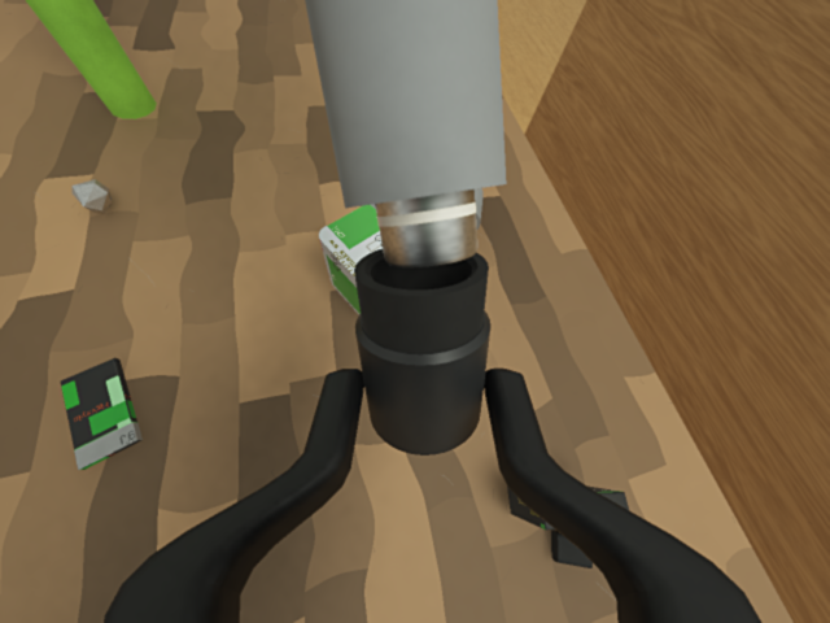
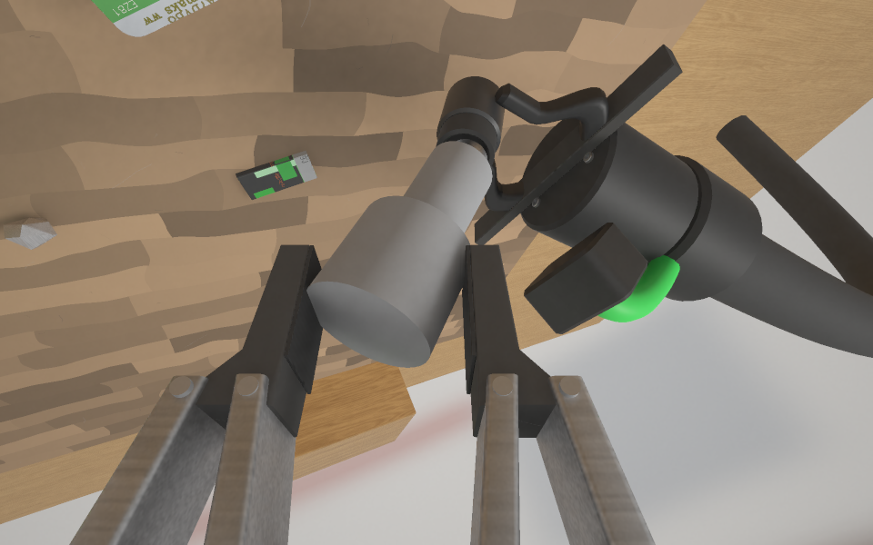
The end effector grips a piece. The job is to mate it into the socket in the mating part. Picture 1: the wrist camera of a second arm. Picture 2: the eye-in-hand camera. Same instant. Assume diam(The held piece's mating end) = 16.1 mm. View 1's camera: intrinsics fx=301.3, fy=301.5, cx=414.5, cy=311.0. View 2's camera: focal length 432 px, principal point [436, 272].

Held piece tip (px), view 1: [431, 256]
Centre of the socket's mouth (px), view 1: [420, 264]
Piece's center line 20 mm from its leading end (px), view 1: [415, 124]
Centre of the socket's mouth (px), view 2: [464, 154]
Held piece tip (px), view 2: [468, 156]
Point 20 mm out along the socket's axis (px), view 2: [457, 187]
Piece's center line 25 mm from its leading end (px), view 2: [445, 195]
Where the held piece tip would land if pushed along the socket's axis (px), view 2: [469, 153]
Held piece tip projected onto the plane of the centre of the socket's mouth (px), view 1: [431, 266]

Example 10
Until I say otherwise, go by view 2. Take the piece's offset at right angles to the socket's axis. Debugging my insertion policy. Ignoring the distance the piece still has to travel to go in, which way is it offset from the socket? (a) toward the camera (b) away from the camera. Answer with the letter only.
a

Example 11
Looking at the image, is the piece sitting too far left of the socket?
No

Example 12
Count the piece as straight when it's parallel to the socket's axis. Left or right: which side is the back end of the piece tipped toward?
Left

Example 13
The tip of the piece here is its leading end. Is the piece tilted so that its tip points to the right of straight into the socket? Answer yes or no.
yes

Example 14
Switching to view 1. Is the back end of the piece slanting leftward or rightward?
It slants leftward.

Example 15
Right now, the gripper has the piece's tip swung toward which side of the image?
Right
